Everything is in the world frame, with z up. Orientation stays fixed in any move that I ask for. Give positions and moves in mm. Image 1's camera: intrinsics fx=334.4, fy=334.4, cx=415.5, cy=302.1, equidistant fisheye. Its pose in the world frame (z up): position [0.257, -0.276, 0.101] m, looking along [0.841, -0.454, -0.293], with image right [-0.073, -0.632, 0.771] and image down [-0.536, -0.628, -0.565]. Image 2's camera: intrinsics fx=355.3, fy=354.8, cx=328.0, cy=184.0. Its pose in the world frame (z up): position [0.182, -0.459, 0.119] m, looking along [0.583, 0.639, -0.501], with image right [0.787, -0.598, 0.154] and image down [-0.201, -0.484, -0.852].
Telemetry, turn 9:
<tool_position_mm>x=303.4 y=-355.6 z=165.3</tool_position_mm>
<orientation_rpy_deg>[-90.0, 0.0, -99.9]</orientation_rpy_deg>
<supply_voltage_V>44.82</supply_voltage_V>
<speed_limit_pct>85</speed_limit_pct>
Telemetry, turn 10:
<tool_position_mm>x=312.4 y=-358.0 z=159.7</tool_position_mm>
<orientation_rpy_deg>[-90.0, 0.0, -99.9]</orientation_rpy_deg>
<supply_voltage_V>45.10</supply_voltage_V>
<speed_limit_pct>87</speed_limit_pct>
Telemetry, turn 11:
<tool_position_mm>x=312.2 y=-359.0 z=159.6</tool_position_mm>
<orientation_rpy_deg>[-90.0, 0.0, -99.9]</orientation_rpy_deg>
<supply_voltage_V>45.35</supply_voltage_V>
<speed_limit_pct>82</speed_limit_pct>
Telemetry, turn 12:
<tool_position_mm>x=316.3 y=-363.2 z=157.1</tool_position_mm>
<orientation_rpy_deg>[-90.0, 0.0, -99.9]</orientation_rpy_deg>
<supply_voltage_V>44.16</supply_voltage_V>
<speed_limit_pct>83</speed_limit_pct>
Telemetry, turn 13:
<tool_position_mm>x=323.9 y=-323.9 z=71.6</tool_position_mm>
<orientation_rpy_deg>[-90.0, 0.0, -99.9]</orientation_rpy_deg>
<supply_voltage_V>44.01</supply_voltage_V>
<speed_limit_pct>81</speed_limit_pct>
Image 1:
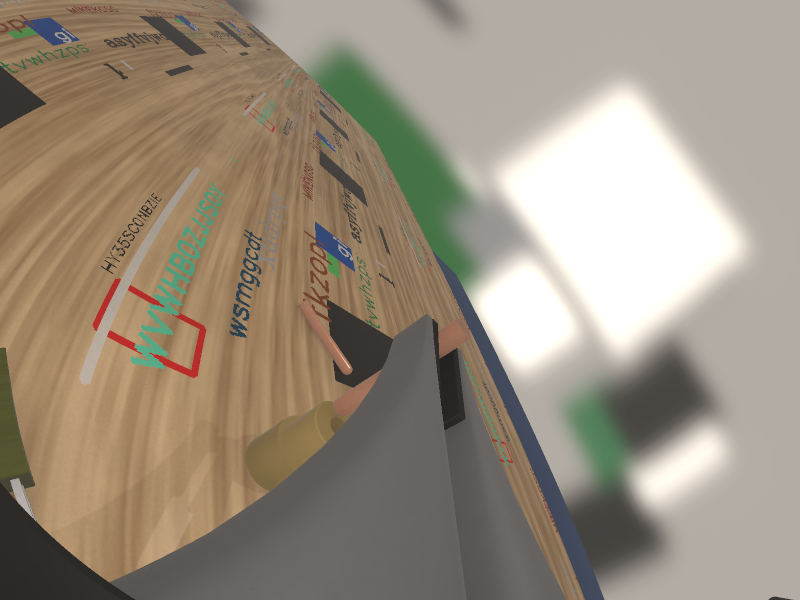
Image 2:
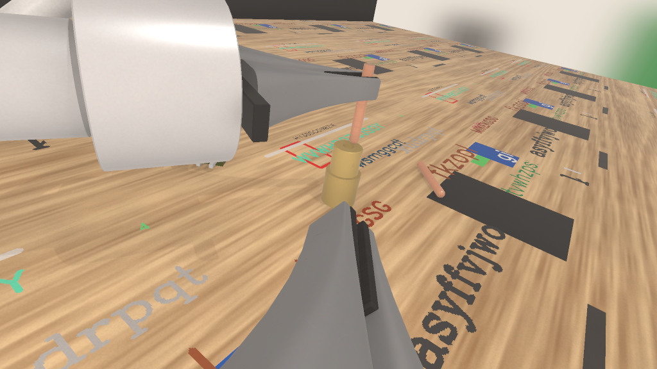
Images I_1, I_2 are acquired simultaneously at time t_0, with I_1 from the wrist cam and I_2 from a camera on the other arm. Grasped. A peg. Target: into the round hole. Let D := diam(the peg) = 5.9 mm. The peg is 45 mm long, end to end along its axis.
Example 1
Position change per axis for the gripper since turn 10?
x=11.5 y=34.1 z=-88.1
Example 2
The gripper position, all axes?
x=323.9 y=-323.9 z=71.6
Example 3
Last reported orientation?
[-90.0, 0.0, -99.9]
